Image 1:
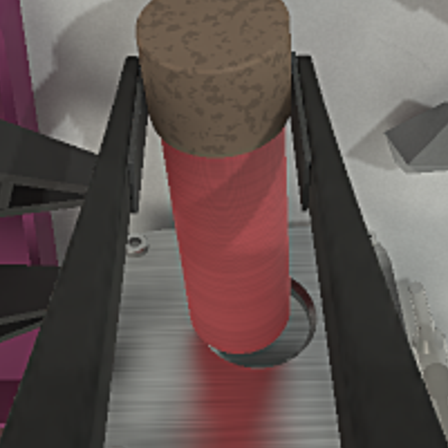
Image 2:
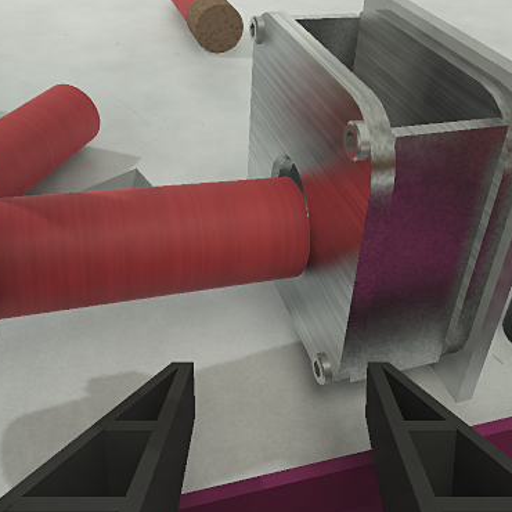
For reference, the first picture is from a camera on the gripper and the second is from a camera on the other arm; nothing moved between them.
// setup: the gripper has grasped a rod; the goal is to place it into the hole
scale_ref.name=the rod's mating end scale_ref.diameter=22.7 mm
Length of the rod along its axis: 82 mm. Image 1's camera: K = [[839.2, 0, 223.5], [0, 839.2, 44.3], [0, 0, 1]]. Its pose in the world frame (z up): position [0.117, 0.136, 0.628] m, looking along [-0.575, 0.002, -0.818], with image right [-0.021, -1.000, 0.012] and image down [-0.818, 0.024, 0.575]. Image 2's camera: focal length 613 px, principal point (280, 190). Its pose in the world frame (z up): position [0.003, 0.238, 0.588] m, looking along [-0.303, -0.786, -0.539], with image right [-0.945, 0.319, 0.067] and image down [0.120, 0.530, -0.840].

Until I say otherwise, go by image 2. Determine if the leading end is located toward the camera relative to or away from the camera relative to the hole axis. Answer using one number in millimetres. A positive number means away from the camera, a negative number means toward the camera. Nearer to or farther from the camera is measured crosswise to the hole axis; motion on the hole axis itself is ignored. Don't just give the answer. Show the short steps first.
Image 2: leading end at (288, 226), hole at (288, 211)
Image 1: leading end at (239, 307), hole at (257, 315)
Let g be the gap along the axis, d the offset away from image 2's camera, and s the offset downward in image 2
s ≈ 3.5 mm
In image 2 it looks 0.4 mm out along the axis: 0.95 g + 0.31 d = 0.4
In image 1 it looks -3.9 mm across the axis (right is positive): 0.77 d - 0.64 s = -3.9
Solving: g = 1.1 mm, d = -2.2 mm
=> -2.2
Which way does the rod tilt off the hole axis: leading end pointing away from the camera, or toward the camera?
away
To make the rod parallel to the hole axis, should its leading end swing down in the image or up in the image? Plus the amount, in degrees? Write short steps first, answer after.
Leading end at (288, 226)
50 mm back along its center line: (53, 252)
If it were straight, that would be at (54, 261)
The difference has a component of 8.9 px up in the image
At about 5.07 px/mm, that's 8.9 / 5.07 = 1.8 mm
Its tail end leans asin(1.8 / 50) = 2° that way, so its leading end points down in the image
=> up, 2°
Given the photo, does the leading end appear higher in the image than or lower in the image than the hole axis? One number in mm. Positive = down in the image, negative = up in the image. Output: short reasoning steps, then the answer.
Leading end at (288, 226), hole at (288, 211)
Gap along the axis ≈ 1.1 mm
Pushed straight in, it lands at (293, 226)
Its miss has a component of 15.4 px down in the image
Scale that way ≈ 4.39 px/mm
Offset = 15.4 / 4.39 = 3.5 mm
=> +3.5
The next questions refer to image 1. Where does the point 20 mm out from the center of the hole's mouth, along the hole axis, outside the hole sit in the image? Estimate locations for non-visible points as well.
(257, 255)
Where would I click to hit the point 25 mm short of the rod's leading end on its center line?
(233, 238)
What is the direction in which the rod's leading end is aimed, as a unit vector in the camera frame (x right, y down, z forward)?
[0.07, 0.77, 0.64]
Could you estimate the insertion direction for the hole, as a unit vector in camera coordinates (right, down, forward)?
[0.02, 0.82, 0.58]
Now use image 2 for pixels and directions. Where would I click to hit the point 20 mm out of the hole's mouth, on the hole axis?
(202, 223)
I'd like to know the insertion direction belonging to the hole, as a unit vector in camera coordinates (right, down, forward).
[0.95, -0.12, 0.30]
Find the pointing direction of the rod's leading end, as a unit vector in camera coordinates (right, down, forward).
[0.92, -0.08, 0.38]
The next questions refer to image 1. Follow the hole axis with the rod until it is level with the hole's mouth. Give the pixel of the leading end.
(239, 310)
